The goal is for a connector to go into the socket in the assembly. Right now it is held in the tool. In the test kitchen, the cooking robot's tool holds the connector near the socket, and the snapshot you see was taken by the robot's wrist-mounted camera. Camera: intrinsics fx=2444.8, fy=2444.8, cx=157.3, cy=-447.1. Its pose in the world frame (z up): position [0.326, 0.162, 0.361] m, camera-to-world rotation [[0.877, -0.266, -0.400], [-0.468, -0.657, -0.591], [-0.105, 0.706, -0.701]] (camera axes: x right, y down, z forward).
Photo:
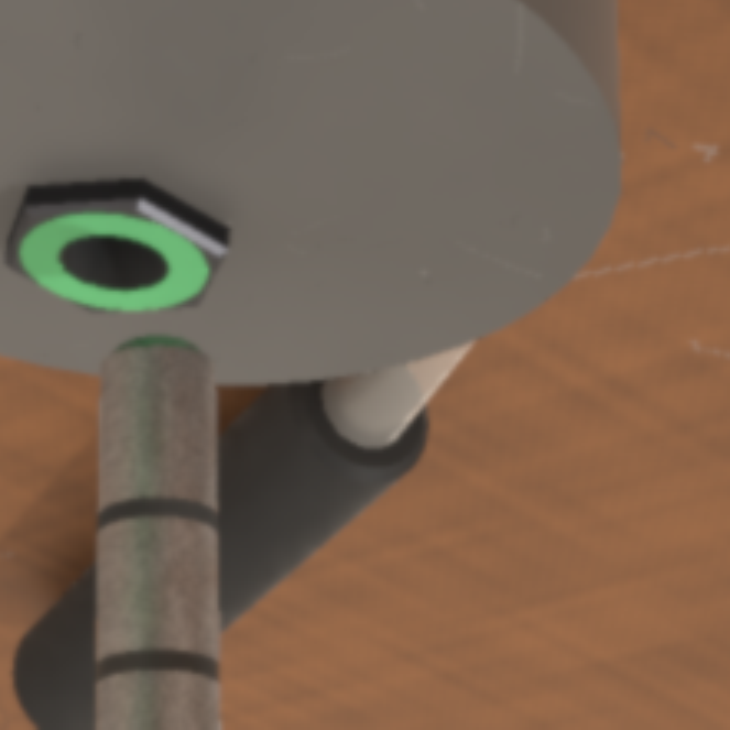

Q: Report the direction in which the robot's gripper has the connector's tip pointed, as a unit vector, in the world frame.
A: [-0.04, 0.14, -0.99]
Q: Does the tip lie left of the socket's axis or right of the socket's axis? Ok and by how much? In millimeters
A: 3.1 mm right
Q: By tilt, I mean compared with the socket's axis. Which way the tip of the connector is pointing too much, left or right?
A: It points too much to the left.
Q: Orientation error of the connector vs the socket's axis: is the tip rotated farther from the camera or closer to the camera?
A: closer
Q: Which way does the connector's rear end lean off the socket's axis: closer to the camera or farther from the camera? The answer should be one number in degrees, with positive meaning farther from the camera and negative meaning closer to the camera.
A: 5
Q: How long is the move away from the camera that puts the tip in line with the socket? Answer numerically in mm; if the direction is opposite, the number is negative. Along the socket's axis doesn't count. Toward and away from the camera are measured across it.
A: 2.3
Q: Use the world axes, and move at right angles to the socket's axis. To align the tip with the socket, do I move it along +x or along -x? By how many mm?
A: 3.9 mm -x
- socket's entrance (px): (113, 262)
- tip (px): (157, 350)
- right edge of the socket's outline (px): (169, 269)
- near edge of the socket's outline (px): (116, 234)
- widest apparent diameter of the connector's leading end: 80 px
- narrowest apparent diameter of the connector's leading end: 30 px
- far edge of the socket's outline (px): (110, 289)
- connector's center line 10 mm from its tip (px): (157, 535)
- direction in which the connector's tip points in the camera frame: [0.00, -0.78, 0.63]
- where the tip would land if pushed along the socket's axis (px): (169, 249)
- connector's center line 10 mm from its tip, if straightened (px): (137, 527)
